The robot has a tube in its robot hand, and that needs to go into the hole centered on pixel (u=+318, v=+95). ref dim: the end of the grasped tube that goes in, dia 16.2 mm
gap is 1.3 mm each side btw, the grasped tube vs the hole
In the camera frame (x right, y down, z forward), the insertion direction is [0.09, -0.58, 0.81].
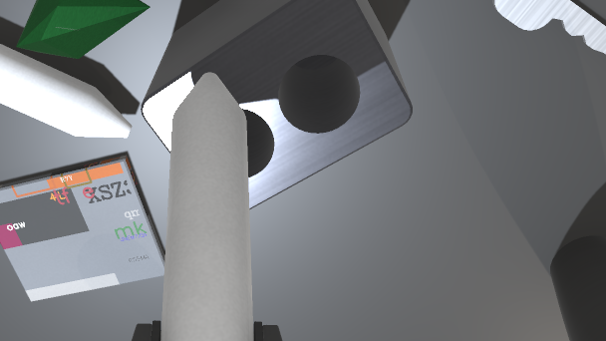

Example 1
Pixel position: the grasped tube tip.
(209, 79)
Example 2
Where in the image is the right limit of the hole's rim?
(359, 97)
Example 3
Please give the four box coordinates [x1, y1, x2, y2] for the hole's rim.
[278, 54, 359, 133]
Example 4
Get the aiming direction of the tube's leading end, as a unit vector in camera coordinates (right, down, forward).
[0.01, -0.82, 0.57]
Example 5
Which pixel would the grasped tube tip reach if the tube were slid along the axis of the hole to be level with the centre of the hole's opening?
(210, 76)
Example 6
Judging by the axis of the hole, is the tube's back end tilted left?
no
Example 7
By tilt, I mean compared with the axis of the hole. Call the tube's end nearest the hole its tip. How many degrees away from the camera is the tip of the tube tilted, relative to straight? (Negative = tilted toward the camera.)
-20°
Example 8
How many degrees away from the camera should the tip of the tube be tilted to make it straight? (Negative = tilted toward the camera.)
20°
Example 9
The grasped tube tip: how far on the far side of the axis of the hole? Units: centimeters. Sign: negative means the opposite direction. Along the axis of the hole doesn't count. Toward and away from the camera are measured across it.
-0.30
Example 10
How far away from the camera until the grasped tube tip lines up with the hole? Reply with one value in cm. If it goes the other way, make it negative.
0.30
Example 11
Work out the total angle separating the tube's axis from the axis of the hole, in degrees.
20 deg
